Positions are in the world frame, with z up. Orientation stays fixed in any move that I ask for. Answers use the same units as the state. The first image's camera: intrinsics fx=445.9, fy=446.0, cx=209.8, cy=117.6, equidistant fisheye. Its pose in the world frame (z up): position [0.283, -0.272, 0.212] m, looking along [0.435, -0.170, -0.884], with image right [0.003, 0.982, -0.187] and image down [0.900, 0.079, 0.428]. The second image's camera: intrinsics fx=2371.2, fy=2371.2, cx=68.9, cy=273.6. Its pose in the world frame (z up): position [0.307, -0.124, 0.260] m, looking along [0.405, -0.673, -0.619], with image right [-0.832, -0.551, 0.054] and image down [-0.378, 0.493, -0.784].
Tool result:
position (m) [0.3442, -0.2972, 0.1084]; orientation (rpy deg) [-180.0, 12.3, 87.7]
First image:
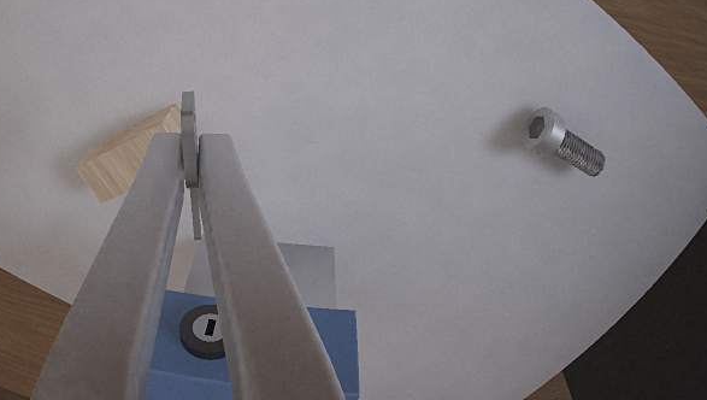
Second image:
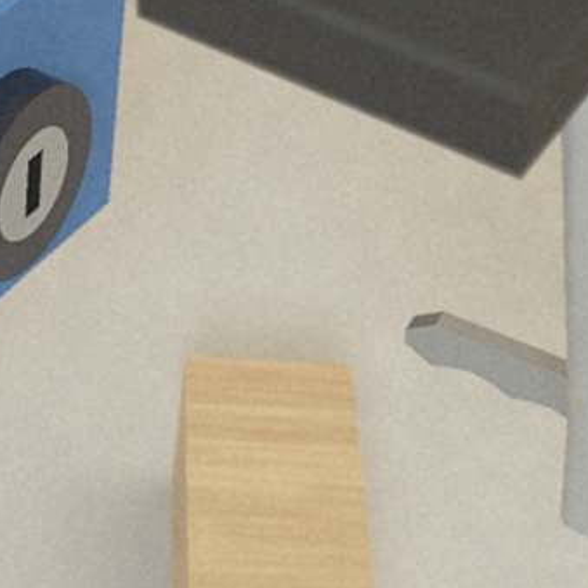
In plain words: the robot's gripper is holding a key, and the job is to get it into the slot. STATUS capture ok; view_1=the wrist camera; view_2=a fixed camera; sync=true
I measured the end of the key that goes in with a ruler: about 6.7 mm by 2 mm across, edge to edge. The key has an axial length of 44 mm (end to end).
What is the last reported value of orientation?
[-180.0, 12.3, 87.7]
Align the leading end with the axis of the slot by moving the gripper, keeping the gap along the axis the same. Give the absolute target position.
[0.3442, -0.2934, 0.1094]
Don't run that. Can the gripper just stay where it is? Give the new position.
[0.3442, -0.2972, 0.1084]
